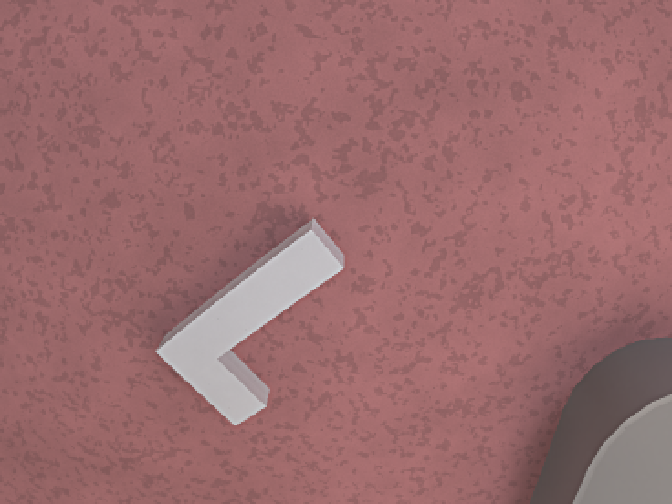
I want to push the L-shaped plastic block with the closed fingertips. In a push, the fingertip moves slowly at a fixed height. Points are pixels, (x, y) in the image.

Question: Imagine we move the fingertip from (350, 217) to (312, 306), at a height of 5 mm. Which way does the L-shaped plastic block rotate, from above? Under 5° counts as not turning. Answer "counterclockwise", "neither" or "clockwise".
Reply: clockwise
